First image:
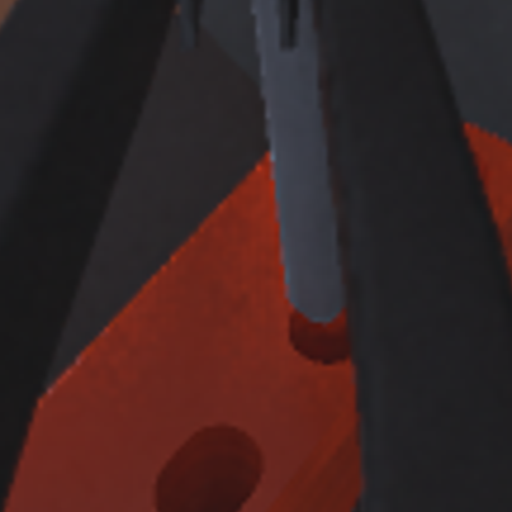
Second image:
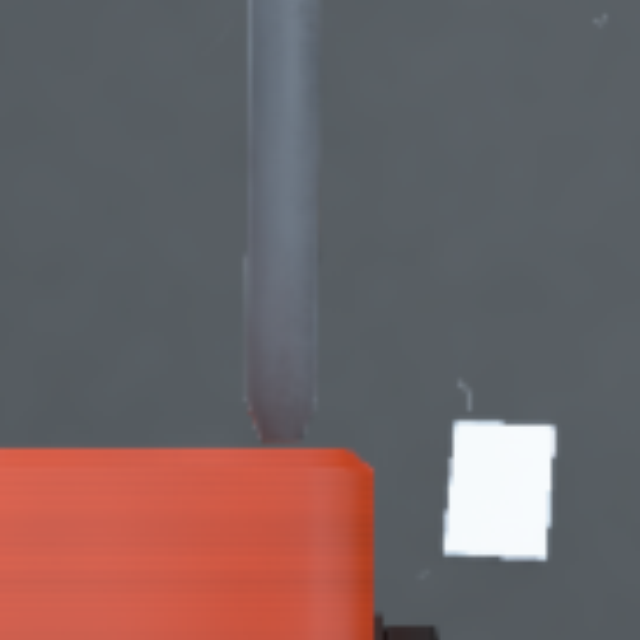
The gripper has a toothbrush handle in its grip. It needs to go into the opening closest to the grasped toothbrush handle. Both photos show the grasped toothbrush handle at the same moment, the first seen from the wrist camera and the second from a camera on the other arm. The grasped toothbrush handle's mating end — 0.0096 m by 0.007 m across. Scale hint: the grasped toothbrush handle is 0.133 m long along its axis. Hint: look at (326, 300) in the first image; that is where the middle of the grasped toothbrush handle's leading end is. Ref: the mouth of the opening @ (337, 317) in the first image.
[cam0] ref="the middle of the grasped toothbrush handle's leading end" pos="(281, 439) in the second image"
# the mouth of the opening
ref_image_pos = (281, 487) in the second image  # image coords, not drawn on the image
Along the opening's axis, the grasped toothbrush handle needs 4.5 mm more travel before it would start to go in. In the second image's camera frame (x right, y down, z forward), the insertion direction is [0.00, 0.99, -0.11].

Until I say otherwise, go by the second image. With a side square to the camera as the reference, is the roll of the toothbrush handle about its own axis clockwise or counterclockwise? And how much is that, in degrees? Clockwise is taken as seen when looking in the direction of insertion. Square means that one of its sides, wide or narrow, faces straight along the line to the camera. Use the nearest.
counterclockwise, 2°

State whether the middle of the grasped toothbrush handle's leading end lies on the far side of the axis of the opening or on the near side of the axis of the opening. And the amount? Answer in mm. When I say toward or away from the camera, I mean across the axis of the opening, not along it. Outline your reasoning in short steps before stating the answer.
The second image: leading end at (281, 439), opening at (281, 487)
The first image: leading end at (326, 300), opening at (337, 317)
Let g be the gap along the axis, d the offset away from the second image's camera, and s the offset to the right in the second image
s ≈ -0.1 mm
In the second image it looks 4.6 mm out along the axis: 1.0 g - 0.06 d = 4.6
In the first image it looks 1.7 mm out along the axis: 0.62 g + 0.64 d - 0.46 s = 1.7
Solving: g = 4.5 mm, d = -1.8 mm
Answer: near side, 1.8 mm

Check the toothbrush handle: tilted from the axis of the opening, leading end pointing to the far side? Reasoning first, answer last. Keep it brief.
Leading end at (281, 439)
30 mm back along its center line: (283, 132)
If it were straight, that would be at (282, 136)
The difference has a component of 4.2 px to the near side
At about 2.77 px/mm, that's 4.2 / 2.77 = 1.5 mm
Its tail end leans asin(1.5 / 30) = 3° that way, so its leading end points to the far side
Answer: yes
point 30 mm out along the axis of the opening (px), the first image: (327, 122)
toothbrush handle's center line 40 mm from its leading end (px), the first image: (301, 42)
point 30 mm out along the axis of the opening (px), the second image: (283, 186)
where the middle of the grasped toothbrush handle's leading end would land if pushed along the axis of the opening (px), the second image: (280, 486)
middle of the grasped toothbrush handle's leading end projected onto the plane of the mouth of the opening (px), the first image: (328, 328)
